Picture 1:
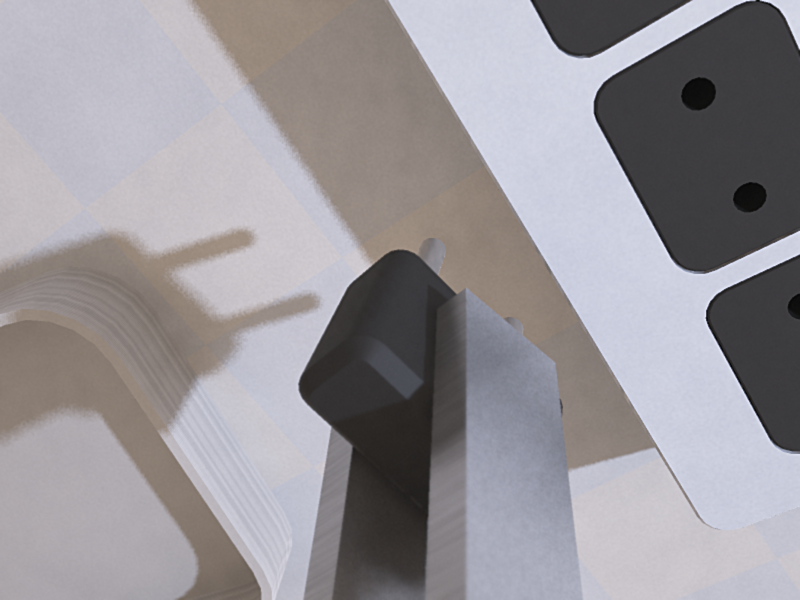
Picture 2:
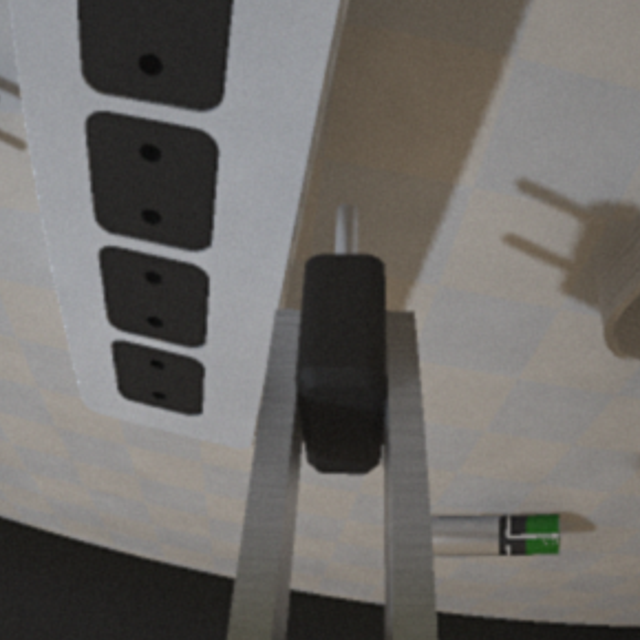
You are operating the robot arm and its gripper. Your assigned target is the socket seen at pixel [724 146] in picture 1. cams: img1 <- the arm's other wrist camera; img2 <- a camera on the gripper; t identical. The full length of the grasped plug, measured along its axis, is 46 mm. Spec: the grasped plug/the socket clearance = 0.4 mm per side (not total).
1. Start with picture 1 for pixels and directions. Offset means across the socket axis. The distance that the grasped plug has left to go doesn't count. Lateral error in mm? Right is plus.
-43.2 mm
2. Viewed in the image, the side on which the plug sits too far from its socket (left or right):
Left
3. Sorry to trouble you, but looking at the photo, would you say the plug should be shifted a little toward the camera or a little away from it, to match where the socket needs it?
toward
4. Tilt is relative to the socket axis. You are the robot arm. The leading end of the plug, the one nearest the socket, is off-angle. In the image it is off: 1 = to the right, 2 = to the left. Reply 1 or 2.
1
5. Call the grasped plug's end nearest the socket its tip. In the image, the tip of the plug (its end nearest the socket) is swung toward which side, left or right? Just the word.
right
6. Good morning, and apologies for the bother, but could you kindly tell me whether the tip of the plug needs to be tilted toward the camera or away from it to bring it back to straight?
Away
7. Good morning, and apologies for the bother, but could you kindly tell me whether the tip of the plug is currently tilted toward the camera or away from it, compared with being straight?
Toward
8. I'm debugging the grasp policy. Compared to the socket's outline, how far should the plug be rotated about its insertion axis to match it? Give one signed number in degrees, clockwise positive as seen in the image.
12°
